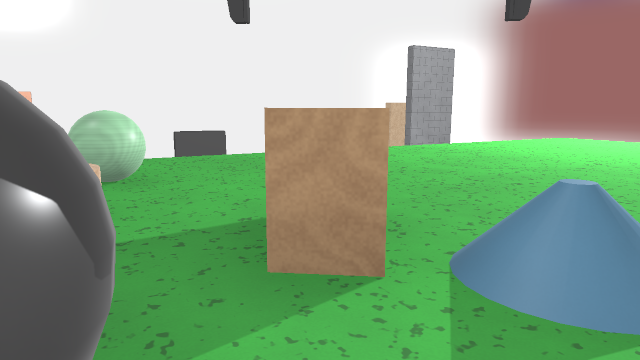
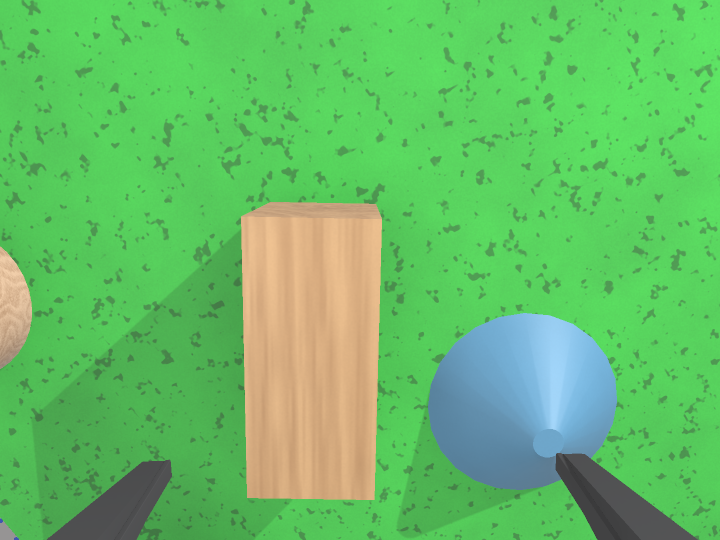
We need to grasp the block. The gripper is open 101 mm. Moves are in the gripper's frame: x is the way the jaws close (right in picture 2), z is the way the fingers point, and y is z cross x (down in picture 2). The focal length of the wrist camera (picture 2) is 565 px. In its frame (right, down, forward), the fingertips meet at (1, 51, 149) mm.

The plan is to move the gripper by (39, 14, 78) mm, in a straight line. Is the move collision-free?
No.
